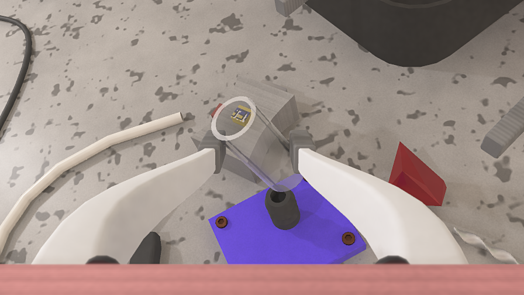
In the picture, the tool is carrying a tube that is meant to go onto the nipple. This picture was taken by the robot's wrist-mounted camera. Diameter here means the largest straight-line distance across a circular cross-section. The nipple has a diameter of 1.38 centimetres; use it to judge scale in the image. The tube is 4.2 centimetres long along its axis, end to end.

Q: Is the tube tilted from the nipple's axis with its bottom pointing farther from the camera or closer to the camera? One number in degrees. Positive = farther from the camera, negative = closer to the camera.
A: -5

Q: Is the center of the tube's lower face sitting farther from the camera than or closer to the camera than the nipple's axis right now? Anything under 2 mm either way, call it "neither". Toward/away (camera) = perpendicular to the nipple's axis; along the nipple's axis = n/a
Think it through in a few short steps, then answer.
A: Bottom at (285, 172), nipple at (277, 195)
Gap along the axis ≈ 14.4 mm
Pushed straight on, it lands at (291, 188)
Its miss has a component of 2.8 px farther from the camera
Scale that way ≈ 2.04 px/mm
Offset = 2.8 / 2.04 = 1.4 mm
Answer: neither

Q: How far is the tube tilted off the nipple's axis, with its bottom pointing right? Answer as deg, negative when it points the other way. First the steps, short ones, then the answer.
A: Bottom at (285, 172)
30 mm back along its center line: (250, 135)
If it were straight, that would be at (273, 131)
The difference has a component of 22.8 px left
At about 2.77 px/mm, that's 22.8 / 2.77 = 8.2 mm
Its upper end leans asin(8.2 / 30) = 16° that way, so its bottom points right
Answer: 16

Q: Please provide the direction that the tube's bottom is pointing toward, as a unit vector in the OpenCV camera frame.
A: [0.47, 0.48, 0.74]
